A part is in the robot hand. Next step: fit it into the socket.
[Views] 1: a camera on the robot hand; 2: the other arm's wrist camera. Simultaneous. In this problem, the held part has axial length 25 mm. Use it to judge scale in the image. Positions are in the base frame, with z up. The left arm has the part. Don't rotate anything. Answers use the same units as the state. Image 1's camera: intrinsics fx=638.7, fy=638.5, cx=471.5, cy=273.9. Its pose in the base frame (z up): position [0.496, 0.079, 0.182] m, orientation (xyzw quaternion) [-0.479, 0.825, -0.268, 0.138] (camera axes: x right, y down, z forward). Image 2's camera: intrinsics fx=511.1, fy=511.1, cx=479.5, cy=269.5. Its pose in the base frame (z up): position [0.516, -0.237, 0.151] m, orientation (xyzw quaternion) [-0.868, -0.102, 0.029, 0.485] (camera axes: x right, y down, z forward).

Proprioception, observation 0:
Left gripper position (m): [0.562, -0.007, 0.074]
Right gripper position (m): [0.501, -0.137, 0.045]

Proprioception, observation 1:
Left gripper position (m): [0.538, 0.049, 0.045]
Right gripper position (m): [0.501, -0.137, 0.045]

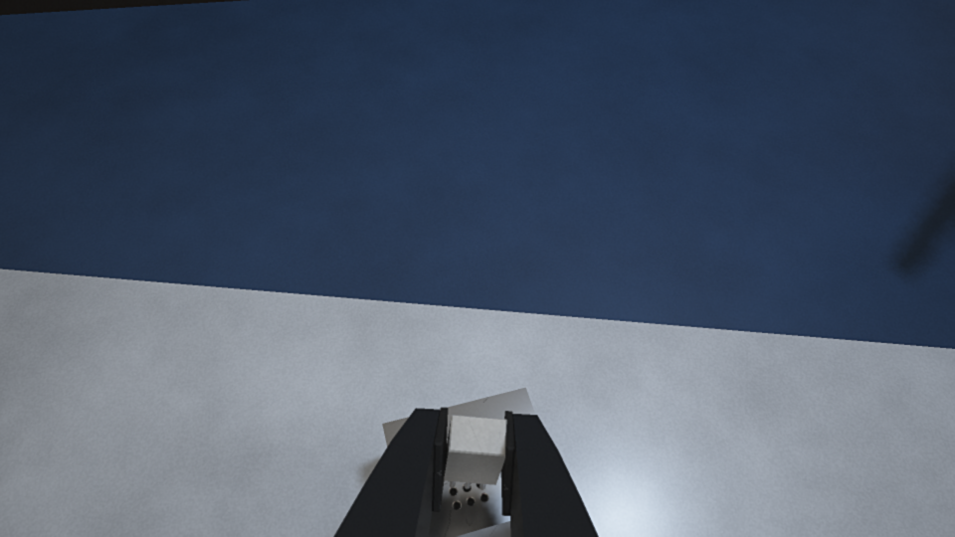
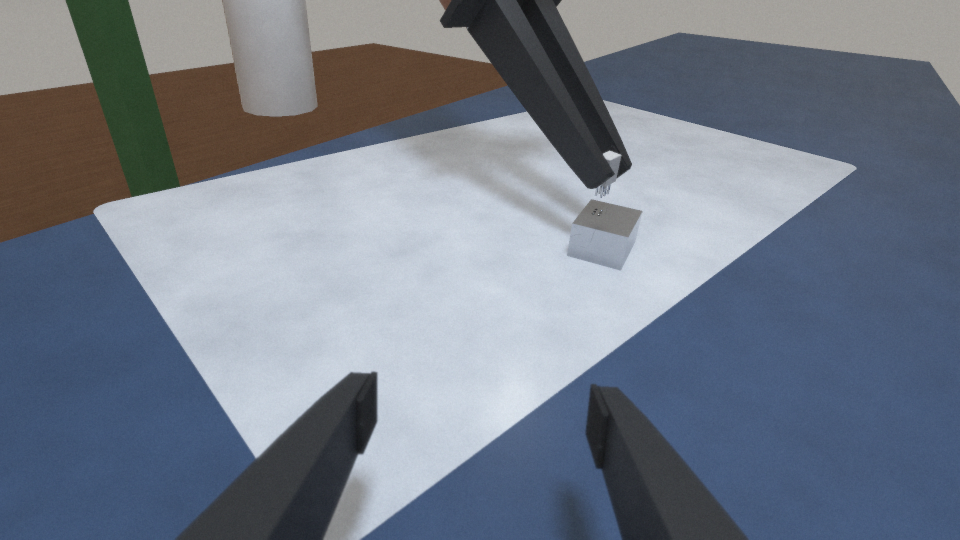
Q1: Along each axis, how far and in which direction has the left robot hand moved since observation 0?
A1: [-0.024, 0.056, -0.029]
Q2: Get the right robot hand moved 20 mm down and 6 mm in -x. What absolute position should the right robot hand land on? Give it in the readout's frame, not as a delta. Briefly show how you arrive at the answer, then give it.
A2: Now at [0.501, -0.137, 0.045]
Move by [-0.006, 0.000, -0.020]
x: 0.501 - 0.006 = 0.495
y: -0.137 + 0.000 = -0.137
z: 0.045 - 0.020 = 0.025
Answer: [0.495, -0.137, 0.025]
